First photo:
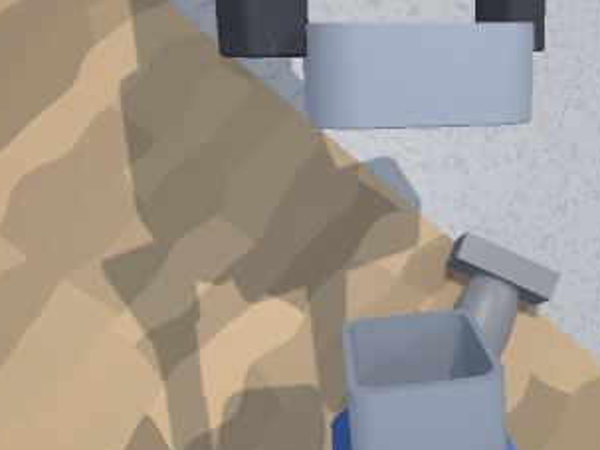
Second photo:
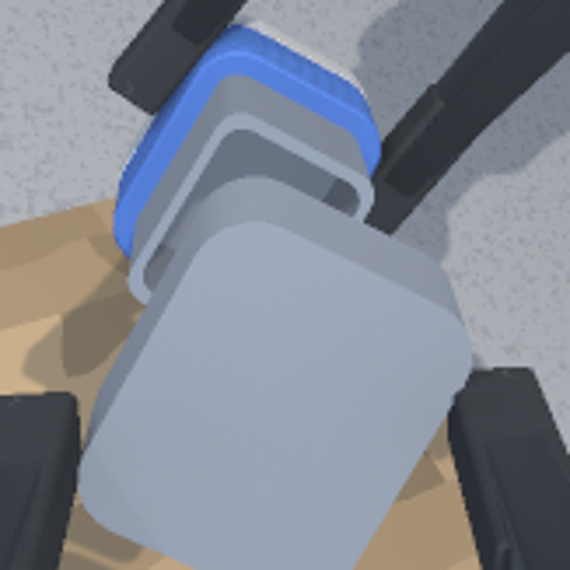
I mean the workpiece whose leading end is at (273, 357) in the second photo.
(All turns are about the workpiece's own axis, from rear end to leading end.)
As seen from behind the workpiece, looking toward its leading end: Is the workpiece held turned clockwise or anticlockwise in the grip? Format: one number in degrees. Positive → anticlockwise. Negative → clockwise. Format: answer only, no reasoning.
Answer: -30.4

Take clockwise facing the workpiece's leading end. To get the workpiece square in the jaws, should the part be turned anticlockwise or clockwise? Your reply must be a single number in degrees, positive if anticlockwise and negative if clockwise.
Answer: -30.4

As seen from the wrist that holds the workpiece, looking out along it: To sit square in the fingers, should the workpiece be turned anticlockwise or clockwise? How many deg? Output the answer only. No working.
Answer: Anticlockwise, 30.4 degrees

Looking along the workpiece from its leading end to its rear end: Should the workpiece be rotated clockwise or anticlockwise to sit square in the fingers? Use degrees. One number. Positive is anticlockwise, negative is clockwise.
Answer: -30.4
